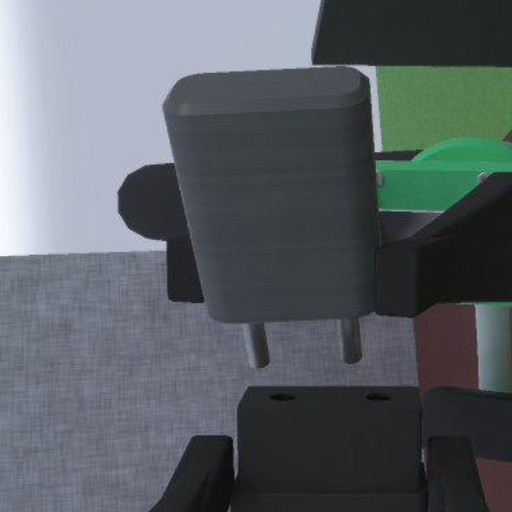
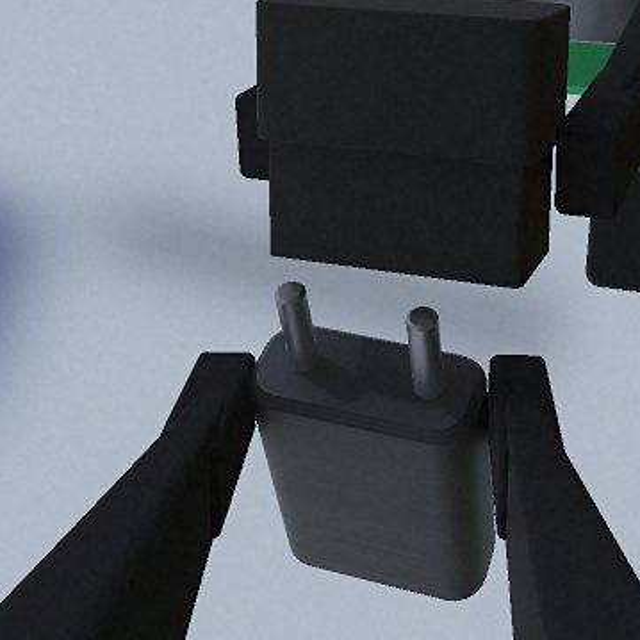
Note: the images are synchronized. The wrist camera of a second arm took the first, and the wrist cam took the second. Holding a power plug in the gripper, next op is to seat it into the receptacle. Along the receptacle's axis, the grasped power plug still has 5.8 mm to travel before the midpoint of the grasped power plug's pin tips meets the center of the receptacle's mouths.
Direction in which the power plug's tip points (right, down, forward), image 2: [-0.03, -0.78, -0.62]
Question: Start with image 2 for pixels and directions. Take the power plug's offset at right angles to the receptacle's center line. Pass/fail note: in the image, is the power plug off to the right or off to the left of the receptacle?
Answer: Off to the left
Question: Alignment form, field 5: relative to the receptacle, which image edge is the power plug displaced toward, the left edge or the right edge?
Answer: Left edge
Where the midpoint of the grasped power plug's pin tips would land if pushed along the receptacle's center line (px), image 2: (355, 262)
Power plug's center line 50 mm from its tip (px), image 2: (387, 509)
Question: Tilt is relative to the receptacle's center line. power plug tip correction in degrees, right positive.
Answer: 6
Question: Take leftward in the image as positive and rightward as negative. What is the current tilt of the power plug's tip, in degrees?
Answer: 6°
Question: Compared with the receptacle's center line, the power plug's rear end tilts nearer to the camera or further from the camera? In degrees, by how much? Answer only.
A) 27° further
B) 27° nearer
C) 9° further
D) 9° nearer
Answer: A
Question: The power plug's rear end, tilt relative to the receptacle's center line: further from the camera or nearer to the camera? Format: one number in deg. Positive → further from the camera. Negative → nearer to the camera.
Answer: +27
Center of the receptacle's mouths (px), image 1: (331, 397)
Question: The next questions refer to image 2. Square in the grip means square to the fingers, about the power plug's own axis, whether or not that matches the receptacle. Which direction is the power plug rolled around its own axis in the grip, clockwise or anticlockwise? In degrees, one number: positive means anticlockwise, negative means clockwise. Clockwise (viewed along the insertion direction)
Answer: +17
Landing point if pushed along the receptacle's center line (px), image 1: (306, 388)
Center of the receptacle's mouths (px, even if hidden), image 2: (411, 252)
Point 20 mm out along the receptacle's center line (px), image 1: (331, 298)
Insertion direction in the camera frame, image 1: [-0.01, 0.99, 0.13]
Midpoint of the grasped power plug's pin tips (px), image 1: (305, 361)
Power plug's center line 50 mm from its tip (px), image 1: (274, 140)
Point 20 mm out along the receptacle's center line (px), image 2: (408, 387)
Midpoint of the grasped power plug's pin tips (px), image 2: (354, 303)
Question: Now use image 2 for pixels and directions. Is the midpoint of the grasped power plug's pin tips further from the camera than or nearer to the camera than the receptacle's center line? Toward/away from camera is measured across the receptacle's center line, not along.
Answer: Nearer
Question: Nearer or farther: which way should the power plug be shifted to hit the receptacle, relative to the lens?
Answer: Farther
